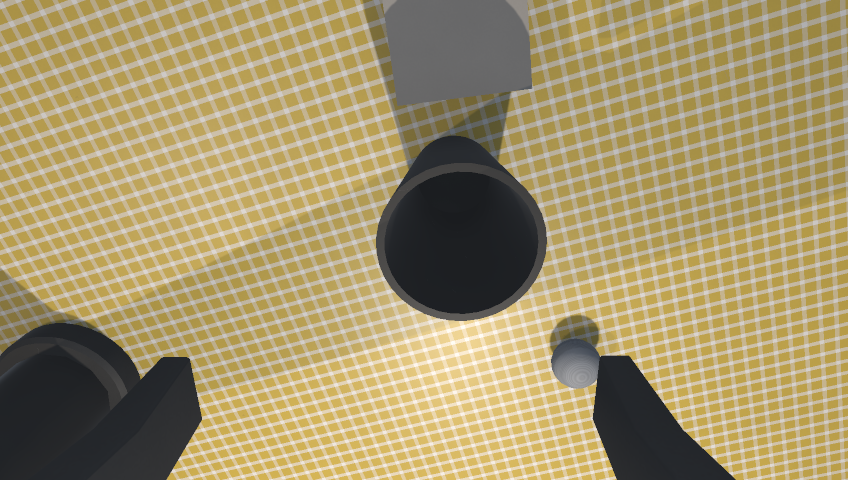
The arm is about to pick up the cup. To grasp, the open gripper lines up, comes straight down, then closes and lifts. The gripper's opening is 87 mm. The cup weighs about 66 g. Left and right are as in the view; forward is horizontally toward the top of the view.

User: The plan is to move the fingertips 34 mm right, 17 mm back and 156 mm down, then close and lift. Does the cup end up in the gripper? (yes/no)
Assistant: no
